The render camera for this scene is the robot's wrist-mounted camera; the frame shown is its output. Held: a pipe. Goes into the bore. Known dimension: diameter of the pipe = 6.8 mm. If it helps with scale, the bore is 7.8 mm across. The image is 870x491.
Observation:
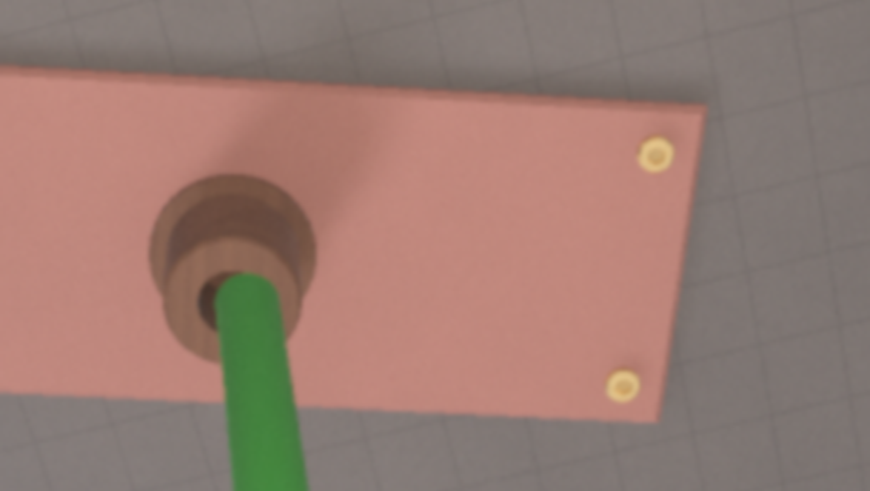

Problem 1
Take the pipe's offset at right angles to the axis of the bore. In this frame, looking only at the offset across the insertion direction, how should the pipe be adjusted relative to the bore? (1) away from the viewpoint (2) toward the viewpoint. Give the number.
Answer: 1

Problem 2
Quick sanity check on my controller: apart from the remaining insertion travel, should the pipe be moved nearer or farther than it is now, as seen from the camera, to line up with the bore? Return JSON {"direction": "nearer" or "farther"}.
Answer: {"direction": "farther"}

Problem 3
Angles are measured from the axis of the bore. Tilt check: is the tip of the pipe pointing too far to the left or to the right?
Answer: left

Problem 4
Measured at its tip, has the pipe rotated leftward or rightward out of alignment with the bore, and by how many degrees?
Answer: Leftward, 3°

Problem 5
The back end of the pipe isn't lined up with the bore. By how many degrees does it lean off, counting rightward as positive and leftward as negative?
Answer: +3°

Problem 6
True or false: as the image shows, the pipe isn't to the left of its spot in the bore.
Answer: True
